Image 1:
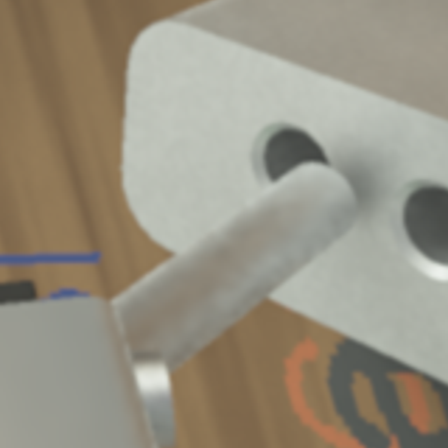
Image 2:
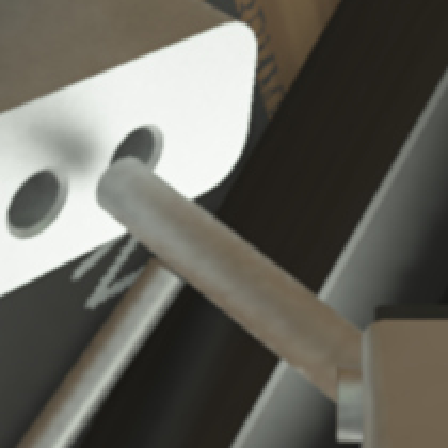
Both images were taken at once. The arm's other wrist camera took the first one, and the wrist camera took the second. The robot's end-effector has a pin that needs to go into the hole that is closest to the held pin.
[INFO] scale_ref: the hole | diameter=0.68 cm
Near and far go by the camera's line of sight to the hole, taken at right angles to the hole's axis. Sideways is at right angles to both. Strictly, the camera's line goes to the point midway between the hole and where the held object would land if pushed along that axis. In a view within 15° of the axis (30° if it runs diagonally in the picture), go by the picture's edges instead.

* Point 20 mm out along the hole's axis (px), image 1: (140, 248)
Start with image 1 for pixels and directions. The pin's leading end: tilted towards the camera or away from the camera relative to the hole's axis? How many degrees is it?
Away, 3°
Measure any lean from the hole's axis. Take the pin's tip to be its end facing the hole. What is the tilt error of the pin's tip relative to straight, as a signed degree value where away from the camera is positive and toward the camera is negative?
+3°
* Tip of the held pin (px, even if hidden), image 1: (325, 196)
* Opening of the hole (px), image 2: (136, 157)
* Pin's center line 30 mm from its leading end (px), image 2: (305, 331)
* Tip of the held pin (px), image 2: (116, 181)
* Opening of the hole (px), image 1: (291, 169)
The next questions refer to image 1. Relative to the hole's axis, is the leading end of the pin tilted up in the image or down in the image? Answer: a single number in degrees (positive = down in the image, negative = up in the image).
-5
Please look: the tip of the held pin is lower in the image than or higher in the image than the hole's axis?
Lower
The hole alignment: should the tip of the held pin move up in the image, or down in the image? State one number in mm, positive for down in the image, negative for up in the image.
-3.2
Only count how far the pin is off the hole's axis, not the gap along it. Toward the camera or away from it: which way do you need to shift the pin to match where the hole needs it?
Away
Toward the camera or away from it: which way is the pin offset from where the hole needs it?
Toward
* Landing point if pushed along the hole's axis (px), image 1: (339, 189)
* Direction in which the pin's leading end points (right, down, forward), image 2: [-0.68, -0.37, 0.64]
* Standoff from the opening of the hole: 1.9 mm
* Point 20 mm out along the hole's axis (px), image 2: (269, 246)
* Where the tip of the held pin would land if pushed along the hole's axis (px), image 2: (104, 173)
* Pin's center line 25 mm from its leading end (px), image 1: (157, 324)
